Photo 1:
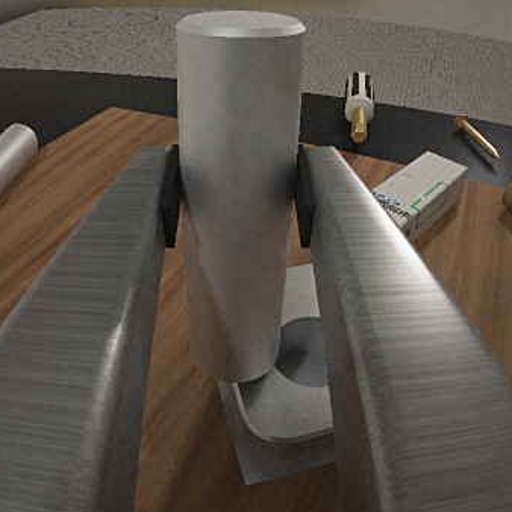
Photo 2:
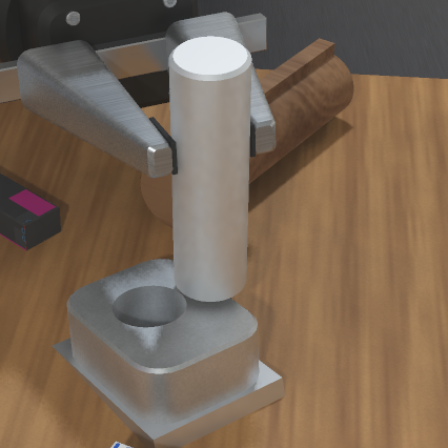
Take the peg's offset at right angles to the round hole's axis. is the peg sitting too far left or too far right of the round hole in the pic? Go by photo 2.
too far right

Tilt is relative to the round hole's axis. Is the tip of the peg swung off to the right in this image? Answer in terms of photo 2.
No.

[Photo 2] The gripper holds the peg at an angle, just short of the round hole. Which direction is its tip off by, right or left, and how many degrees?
Left, 1.8 degrees

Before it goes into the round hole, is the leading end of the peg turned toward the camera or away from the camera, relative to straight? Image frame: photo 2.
away

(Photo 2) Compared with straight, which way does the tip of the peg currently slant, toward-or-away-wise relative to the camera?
Away from the camera

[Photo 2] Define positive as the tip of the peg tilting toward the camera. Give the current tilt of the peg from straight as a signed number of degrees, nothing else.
-8.5

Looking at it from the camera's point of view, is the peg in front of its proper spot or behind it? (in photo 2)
behind
